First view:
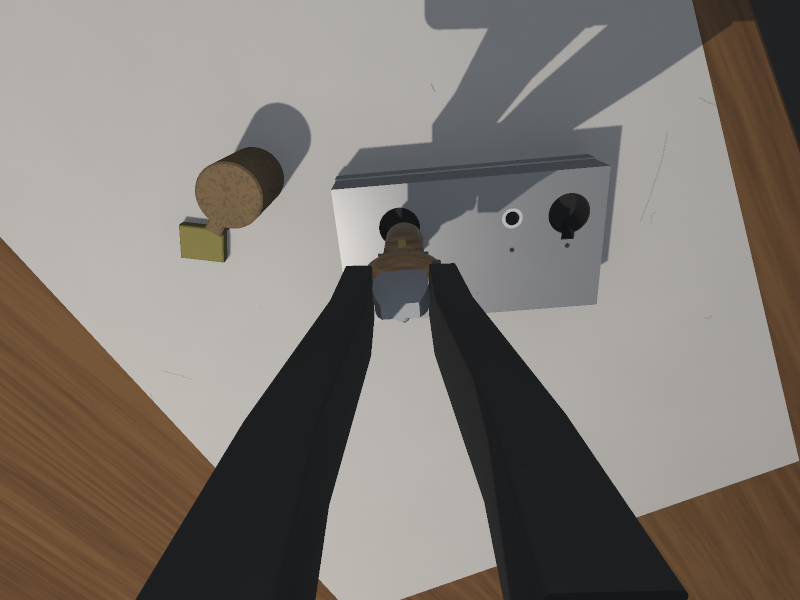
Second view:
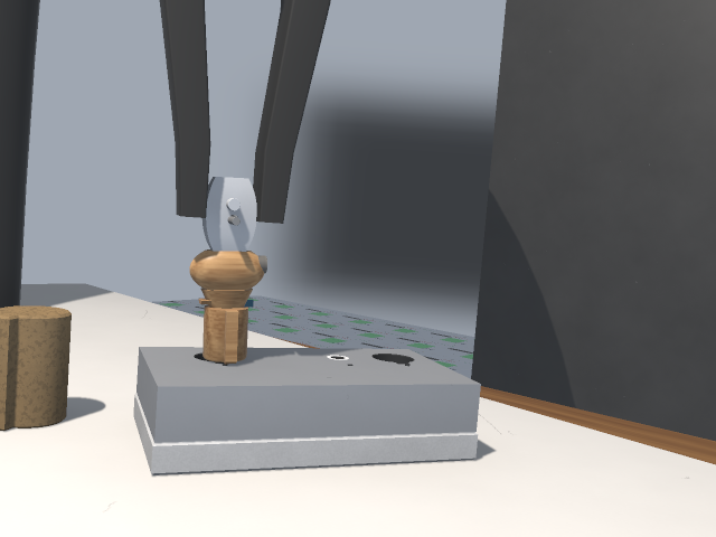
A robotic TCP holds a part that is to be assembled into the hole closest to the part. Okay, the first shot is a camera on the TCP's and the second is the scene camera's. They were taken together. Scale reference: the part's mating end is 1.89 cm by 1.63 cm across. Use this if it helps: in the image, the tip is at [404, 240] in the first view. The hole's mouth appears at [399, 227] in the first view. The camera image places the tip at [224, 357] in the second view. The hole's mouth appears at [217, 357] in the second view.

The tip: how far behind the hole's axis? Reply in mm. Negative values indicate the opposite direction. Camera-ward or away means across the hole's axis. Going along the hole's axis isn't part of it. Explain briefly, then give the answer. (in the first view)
The first view: tip at [404, 240], hole at [399, 227]
The second view: tip at [224, 357], hole at [217, 357]
Let g be the gap along the axis, d the offset away from the first view's camera, and s the offset to the right in the first view
s ≈ 1.9 mm
In the first view it looks 5.3 mm out along the axis: 0.29 g + 0.96 d - 0.02 s = 5.3
In the second view it looks 0.0 mm out along the axis: 0.98 g - 0.2 d + 0.03 s = 0.0
Solving: g = 1.0 mm, d = 5.3 mm
Answer: 5.3
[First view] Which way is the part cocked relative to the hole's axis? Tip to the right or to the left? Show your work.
Tip at [404, 240]
50 mm back along its center line: [401, 288]
If it were straight, that would be at [406, 286]
The difference has a component of 5.4 px to the left
At about 2.94 px/mm, that's 5.4 / 2.94 = 1.8 mm
Its rear end leans asin(1.8 / 50) = 2° that way, so its tip points to the right
Answer: right
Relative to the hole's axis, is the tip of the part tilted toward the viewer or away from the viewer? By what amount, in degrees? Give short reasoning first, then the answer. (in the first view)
If it were straight, the part would be seen about 18° from end-on
It's seen about 19° from end-on
Its rear end leans 19 - 18 = 1° away from the viewer, so its tip points toward the viewer
Answer: toward, 1°
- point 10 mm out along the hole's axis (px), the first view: [399, 234]
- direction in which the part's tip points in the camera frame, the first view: [0.03, -0.44, 0.90]
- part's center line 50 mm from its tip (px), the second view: [229, 223]
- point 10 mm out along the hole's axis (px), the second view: [219, 330]
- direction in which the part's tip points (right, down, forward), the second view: [-0.05, 0.99, 0.10]
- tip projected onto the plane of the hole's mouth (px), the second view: [224, 360]
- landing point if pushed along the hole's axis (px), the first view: [404, 239]
